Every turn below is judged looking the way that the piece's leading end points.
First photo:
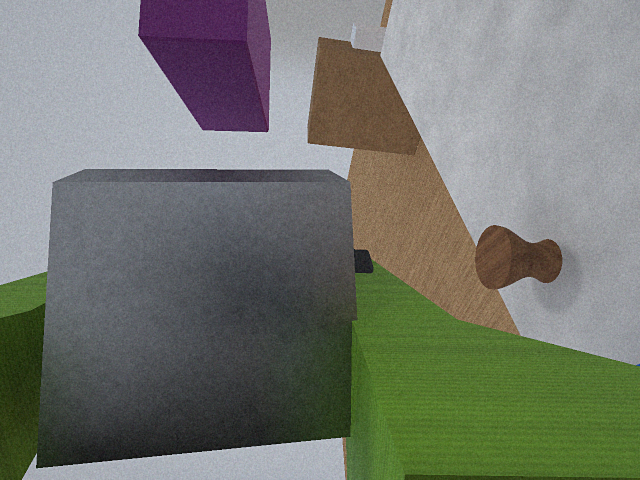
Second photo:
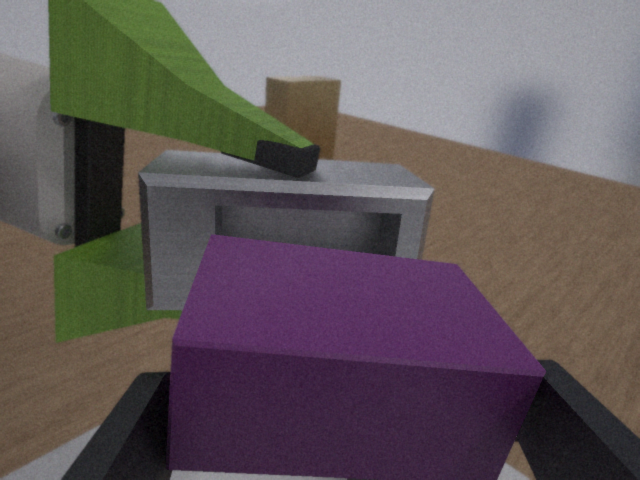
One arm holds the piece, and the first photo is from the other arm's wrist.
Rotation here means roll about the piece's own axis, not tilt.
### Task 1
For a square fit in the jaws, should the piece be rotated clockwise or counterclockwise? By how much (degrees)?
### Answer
10.9° counterclockwise
